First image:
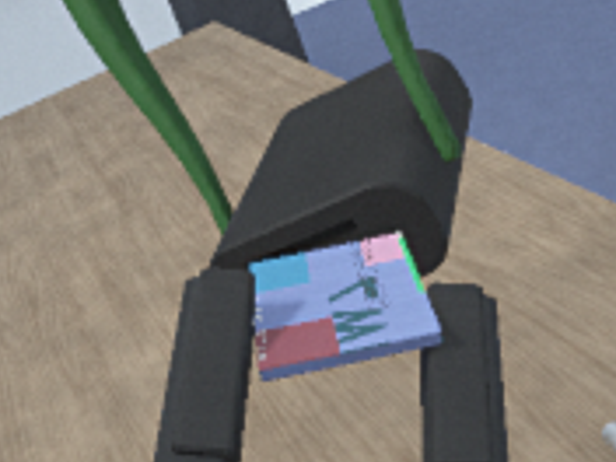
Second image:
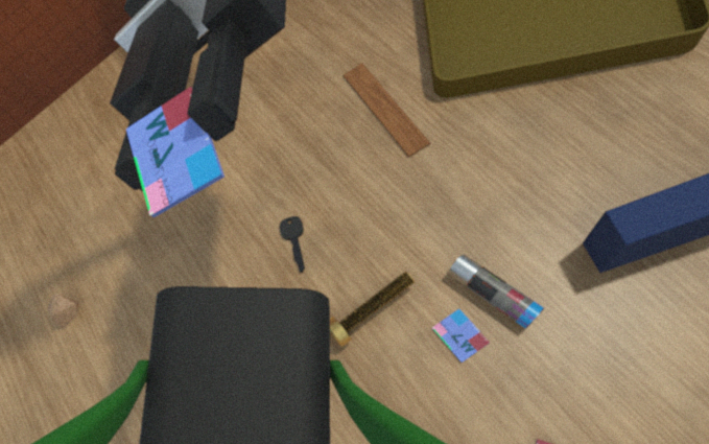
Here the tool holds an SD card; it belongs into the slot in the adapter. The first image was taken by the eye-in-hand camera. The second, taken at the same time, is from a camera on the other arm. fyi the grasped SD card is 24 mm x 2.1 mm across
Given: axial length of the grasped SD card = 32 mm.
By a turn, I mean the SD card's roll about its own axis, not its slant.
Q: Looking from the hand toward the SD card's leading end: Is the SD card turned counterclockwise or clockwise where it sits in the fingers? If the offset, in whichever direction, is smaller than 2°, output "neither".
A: Counterclockwise
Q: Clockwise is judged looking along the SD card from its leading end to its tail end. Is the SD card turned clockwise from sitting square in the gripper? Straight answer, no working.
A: Yes
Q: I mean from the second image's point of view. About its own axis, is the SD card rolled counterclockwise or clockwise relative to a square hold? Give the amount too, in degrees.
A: Clockwise, 14°
